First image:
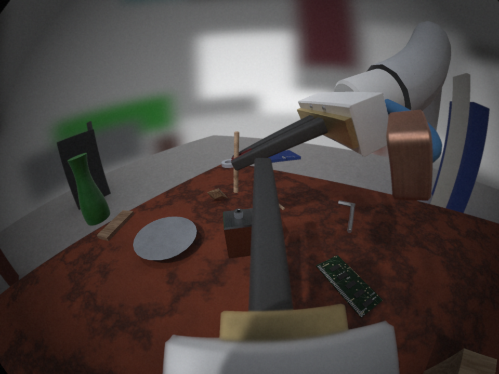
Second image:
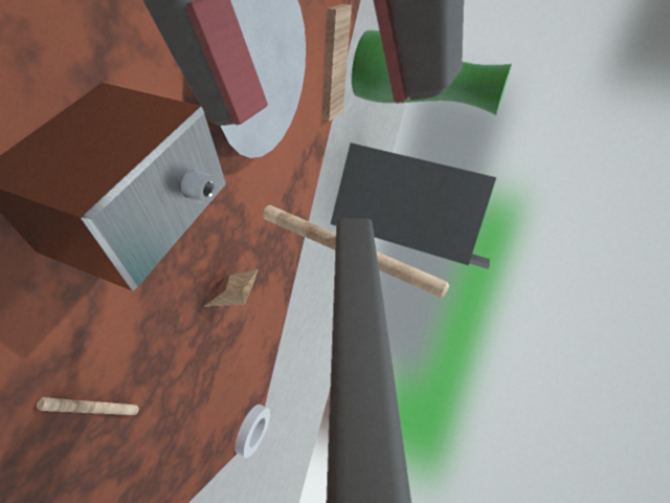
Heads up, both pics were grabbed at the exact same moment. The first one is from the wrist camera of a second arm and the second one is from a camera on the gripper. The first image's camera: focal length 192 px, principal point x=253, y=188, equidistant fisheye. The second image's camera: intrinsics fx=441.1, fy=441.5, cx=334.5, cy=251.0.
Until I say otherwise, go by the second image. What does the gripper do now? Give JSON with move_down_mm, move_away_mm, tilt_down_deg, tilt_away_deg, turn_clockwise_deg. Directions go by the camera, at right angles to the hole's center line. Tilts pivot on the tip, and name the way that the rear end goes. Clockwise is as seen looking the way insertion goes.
{"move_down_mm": -1.5, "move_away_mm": -2.9, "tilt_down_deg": -6, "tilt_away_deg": 1, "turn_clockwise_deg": 0}

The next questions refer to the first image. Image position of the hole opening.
x=238, y=210

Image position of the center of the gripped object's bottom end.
x=235, y=192

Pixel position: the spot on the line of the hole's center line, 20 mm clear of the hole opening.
x=236, y=194

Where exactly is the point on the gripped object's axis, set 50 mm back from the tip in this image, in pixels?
x=236, y=145

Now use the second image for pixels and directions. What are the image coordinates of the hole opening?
x=208, y=189

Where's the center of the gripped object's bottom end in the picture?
x=265, y=211

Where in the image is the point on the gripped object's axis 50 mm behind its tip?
x=402, y=271

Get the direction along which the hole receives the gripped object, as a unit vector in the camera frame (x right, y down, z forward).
[-0.91, -0.29, 0.28]

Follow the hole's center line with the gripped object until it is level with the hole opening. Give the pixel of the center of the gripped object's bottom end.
x=212, y=195

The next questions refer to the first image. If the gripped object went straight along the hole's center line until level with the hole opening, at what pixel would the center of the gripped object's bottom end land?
x=237, y=209

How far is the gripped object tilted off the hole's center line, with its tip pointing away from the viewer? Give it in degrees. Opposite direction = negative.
-4

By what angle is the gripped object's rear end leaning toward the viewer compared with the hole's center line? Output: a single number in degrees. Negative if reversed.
-4
